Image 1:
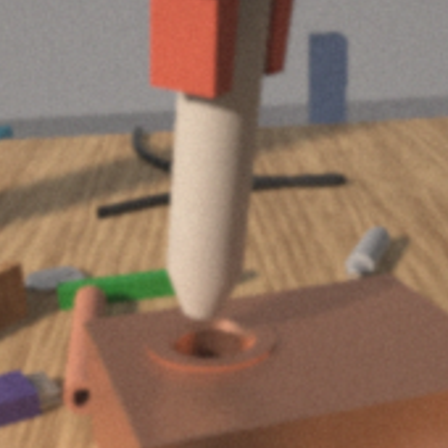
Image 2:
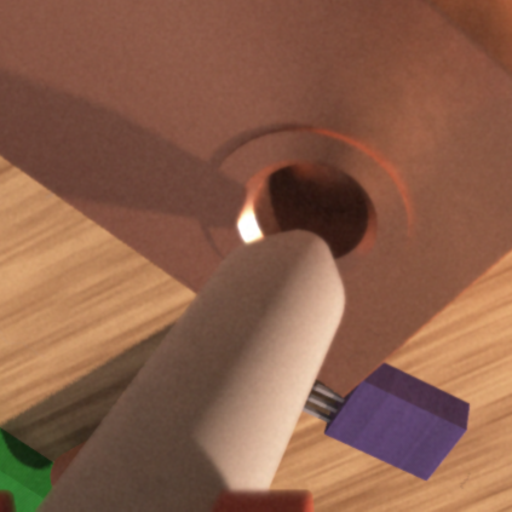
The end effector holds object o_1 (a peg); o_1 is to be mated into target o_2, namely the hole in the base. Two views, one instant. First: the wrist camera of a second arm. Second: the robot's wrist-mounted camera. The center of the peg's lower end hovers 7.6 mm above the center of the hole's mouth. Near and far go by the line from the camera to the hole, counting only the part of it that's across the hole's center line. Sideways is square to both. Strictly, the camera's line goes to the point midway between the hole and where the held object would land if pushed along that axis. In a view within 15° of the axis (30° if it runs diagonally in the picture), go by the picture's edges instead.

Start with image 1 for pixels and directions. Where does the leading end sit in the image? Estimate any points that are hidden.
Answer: (201, 310)
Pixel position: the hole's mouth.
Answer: (211, 338)
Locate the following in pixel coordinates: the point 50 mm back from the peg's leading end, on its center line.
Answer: (217, 114)
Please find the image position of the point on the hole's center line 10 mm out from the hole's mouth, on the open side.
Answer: (209, 301)
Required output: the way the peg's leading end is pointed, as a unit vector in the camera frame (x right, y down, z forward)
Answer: [-0.05, 0.91, 0.41]
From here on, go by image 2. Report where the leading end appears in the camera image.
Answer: (300, 258)
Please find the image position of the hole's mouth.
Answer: (307, 220)
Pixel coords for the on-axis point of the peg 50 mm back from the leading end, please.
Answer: (164, 494)
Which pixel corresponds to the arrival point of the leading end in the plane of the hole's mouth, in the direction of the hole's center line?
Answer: (313, 230)
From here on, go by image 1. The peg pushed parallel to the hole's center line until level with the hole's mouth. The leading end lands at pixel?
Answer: (203, 337)
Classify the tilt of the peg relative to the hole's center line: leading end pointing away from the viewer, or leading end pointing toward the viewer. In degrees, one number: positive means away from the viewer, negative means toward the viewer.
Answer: 4
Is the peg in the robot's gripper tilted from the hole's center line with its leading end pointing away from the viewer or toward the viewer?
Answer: Away
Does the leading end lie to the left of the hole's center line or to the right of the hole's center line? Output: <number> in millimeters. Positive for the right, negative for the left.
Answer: -2.0
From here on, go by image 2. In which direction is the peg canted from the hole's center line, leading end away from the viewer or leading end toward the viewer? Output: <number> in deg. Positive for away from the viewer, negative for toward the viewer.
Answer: 7
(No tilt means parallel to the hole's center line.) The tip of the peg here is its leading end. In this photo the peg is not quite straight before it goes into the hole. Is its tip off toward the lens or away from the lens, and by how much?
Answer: Away from the lens, 7°
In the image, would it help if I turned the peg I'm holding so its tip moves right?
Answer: No
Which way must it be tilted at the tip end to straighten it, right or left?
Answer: left
